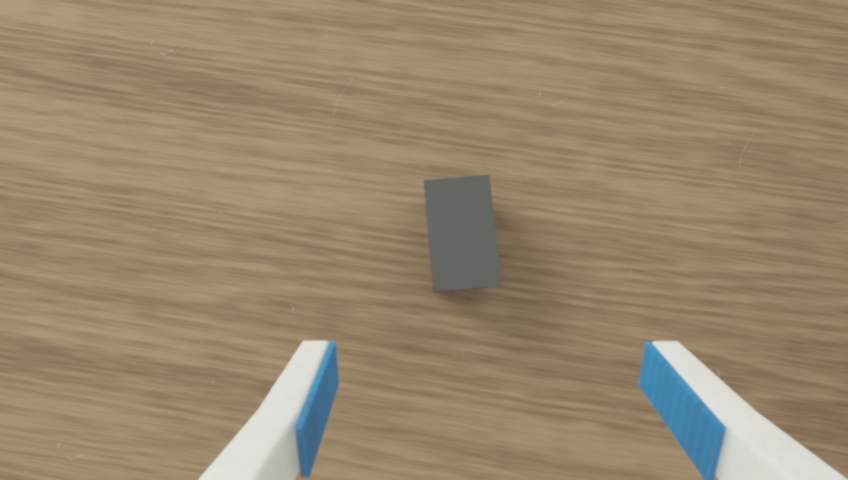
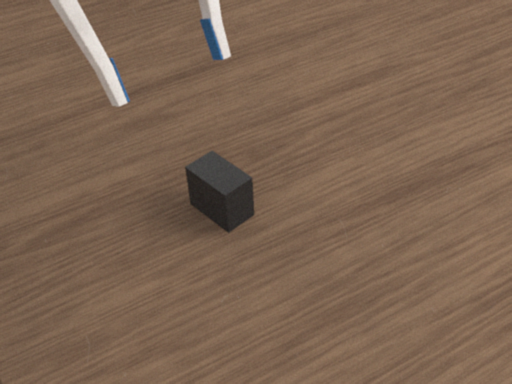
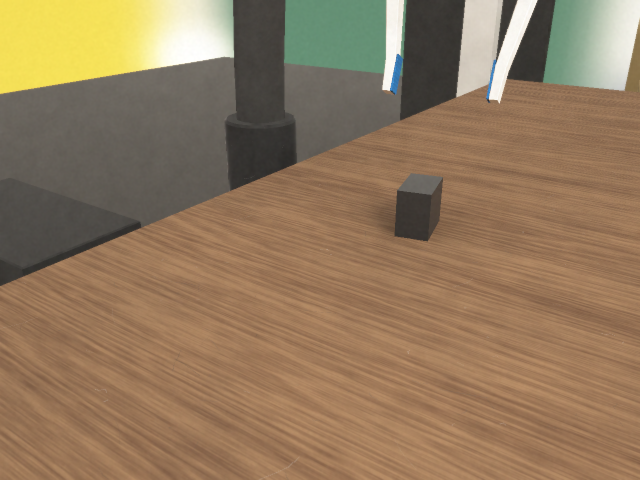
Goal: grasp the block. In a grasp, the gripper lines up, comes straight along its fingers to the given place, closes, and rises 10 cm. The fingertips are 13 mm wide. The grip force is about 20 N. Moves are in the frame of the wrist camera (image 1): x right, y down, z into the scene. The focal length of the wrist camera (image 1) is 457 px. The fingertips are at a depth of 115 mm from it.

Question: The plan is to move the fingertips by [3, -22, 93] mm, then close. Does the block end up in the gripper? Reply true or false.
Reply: true
